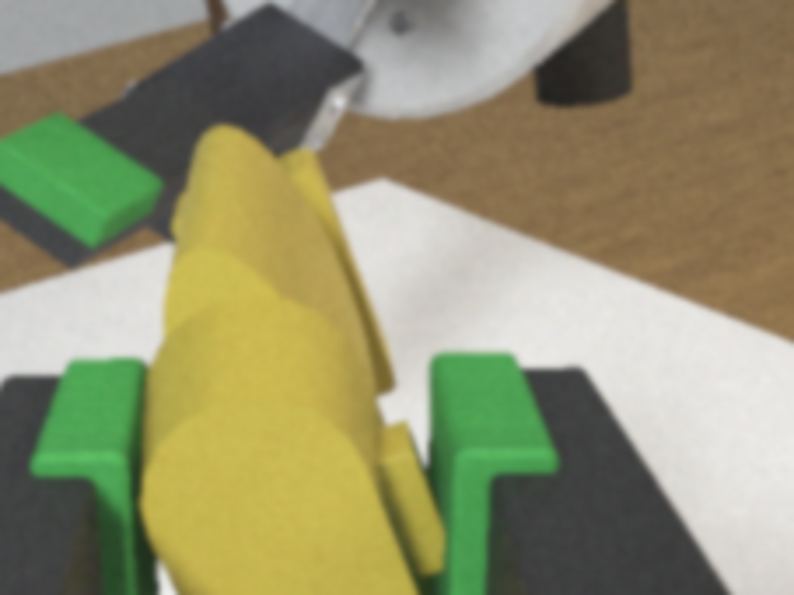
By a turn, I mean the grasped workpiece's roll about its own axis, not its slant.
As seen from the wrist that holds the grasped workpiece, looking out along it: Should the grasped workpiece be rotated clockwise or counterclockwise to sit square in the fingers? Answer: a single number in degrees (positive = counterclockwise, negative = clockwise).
-20
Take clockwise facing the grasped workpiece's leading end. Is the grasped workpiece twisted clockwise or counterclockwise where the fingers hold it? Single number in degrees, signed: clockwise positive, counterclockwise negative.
20
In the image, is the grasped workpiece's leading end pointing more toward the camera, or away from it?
away
